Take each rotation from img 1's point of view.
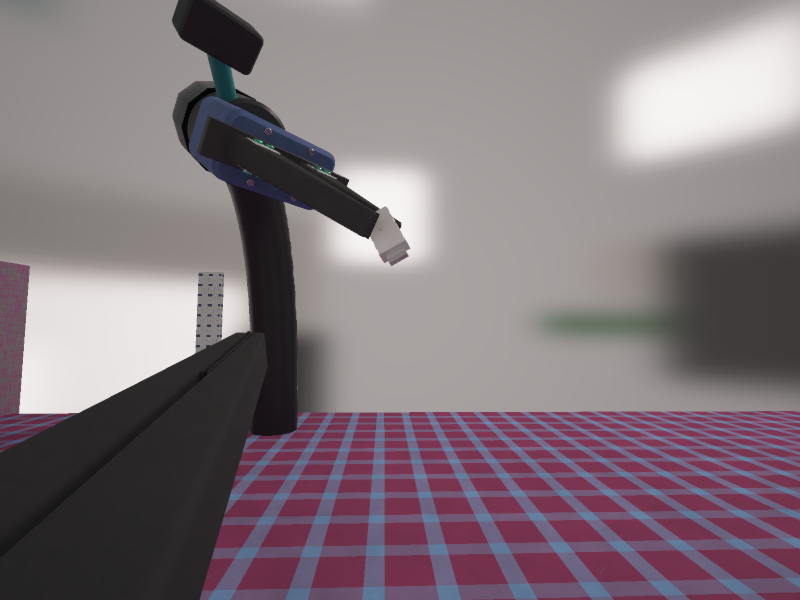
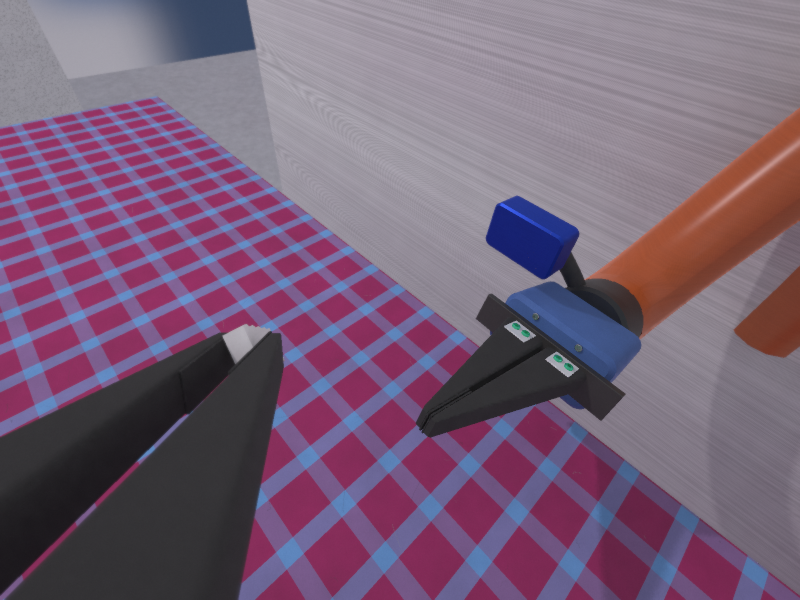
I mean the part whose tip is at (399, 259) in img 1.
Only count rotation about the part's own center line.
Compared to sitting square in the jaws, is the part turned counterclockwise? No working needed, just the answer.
no
